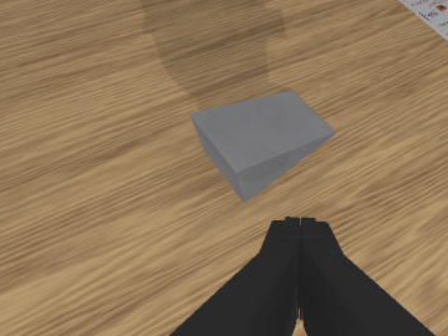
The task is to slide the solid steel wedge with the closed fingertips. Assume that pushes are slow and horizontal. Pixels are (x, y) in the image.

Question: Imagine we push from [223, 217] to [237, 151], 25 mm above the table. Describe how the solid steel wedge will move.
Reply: It slides along with almost no turn.
